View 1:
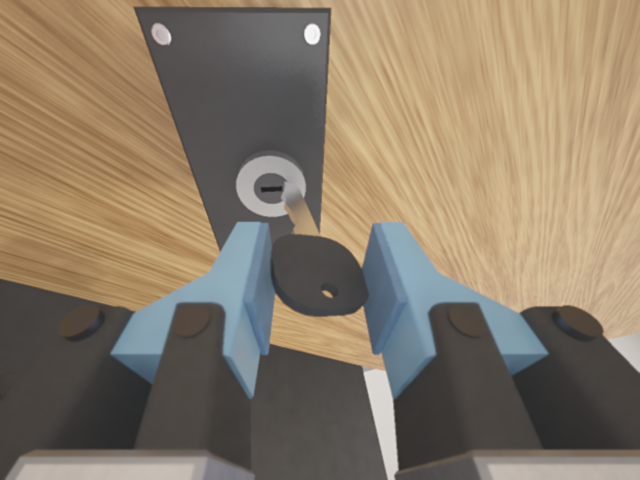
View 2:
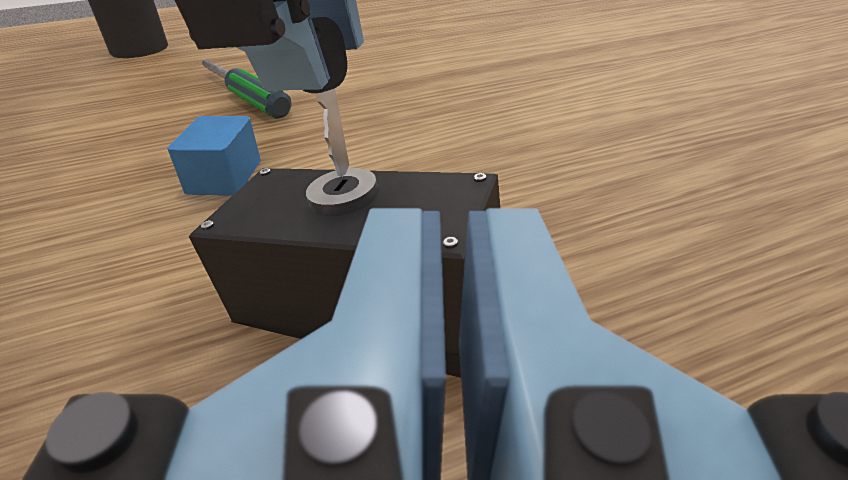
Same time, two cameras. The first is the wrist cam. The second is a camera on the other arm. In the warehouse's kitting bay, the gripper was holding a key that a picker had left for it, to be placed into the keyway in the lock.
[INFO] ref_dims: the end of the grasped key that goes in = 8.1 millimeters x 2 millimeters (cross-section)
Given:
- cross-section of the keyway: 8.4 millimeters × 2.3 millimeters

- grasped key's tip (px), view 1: (286, 184)
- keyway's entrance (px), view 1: (271, 189)
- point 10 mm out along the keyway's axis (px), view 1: (271, 203)
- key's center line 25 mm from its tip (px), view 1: (301, 223)
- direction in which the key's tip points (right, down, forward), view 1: [-0.24, -0.64, 0.73]
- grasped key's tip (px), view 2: (341, 175)
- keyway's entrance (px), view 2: (340, 185)
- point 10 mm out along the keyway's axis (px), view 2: (334, 161)
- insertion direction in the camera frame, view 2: [0.15, 0.80, 0.58]
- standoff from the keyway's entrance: 0.9 mm
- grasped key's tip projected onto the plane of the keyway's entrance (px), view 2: (342, 177)
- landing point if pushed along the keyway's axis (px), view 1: (286, 183)
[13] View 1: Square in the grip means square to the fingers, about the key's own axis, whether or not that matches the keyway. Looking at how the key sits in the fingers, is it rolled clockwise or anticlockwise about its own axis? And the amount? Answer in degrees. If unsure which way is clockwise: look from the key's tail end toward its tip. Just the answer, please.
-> 18 degrees clockwise
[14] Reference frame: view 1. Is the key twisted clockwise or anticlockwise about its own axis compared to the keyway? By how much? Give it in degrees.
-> 18 degrees clockwise
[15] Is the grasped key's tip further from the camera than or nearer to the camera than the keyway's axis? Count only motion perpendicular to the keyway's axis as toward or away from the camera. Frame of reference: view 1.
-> nearer
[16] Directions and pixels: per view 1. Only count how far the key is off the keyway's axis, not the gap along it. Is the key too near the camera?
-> Yes
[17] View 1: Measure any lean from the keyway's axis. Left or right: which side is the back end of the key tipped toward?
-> Right
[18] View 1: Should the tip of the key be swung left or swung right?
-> It should be swung right.
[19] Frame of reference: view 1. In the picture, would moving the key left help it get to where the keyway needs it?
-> Yes
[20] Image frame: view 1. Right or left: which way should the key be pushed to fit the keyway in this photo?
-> It should be pushed to the left.
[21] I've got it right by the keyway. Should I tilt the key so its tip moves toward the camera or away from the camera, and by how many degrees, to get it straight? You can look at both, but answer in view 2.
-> Tip away from the camera, 7°
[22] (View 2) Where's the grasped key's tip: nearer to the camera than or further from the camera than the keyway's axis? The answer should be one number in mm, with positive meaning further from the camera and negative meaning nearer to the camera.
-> 6.3
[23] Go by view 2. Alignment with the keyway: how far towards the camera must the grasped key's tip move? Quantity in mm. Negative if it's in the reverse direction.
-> 6.3
